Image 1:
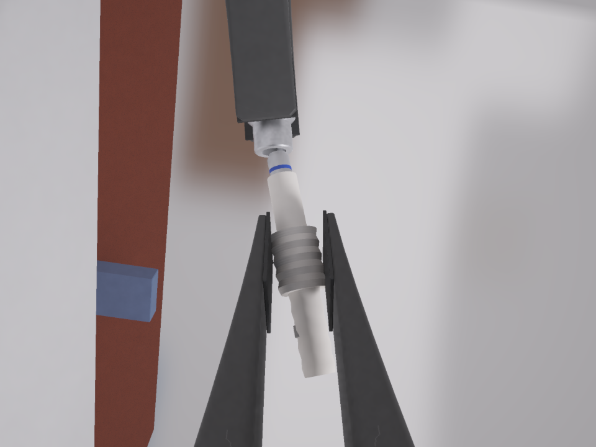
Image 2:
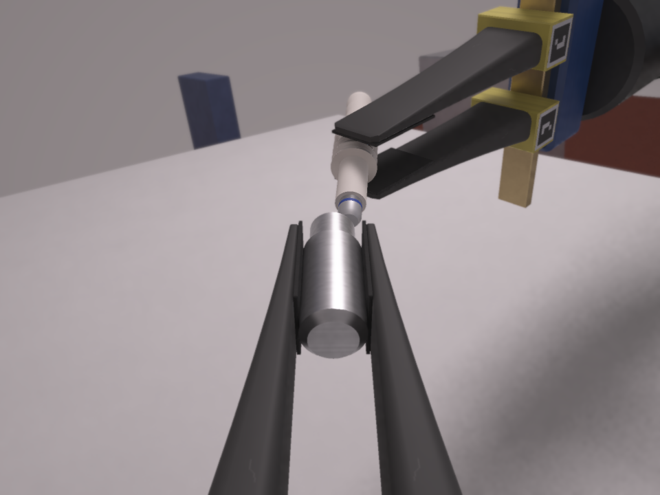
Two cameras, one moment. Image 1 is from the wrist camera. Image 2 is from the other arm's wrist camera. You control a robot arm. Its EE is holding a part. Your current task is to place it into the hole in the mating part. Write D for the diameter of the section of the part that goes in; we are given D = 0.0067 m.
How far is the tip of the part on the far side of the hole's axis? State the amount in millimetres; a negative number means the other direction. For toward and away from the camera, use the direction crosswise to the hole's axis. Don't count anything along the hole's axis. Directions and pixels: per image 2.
-1.2
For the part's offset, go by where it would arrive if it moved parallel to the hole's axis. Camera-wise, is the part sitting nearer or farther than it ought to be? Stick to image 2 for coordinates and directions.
nearer
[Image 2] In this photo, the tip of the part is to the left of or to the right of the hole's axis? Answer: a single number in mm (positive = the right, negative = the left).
4.6
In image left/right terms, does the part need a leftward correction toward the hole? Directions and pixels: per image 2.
Yes
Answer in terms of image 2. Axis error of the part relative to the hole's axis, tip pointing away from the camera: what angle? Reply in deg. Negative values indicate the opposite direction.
6
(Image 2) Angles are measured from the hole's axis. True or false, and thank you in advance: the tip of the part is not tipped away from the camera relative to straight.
False
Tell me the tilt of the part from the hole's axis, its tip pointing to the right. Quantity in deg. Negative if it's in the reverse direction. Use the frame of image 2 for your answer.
-5
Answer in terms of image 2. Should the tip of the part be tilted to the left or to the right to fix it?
The tip should be tilted to the right.
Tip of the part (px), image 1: (277, 154)
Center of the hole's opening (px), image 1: (274, 151)
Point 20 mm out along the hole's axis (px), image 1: (279, 214)
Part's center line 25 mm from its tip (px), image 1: (292, 232)
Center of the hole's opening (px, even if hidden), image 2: (332, 230)
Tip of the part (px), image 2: (349, 221)
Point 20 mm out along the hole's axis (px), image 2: (332, 191)
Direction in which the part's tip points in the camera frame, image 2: [-0.08, 0.68, -0.73]
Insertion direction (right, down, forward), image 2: [0.00, 0.60, -0.80]
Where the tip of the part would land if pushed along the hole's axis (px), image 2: (349, 226)
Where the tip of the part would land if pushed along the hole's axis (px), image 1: (276, 146)
